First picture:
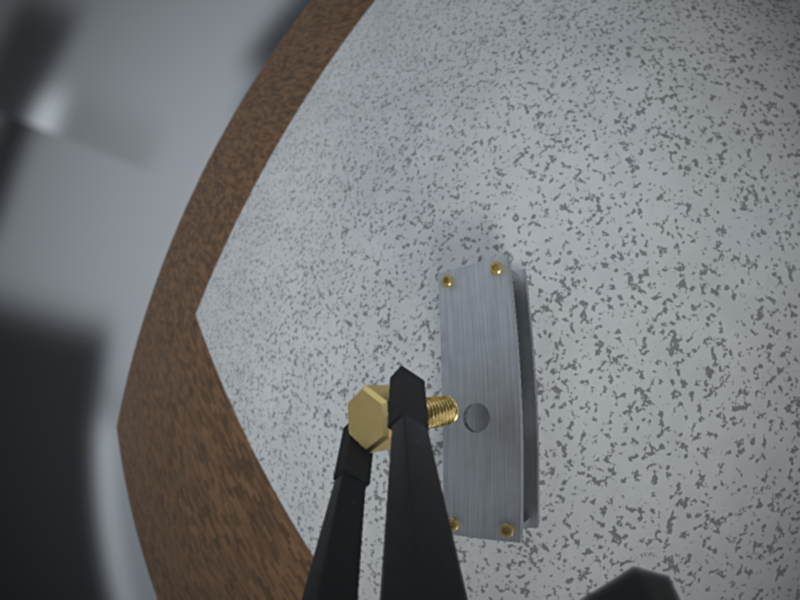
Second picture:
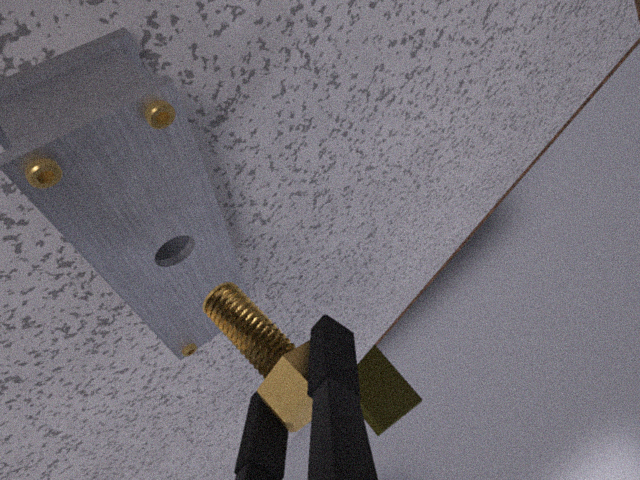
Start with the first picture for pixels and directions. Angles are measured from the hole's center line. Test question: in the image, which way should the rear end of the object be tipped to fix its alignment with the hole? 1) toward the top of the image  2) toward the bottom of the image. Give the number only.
1
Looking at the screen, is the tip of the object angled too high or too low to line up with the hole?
Too high
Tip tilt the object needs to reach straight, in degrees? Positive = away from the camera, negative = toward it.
+6°
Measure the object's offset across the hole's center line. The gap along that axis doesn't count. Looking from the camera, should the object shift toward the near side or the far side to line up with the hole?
Near side
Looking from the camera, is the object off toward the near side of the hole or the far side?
Far side
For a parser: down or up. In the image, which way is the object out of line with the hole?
up
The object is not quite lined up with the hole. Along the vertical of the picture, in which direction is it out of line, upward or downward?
Upward
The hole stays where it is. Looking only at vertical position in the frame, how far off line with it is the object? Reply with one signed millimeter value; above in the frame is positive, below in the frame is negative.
+3 mm
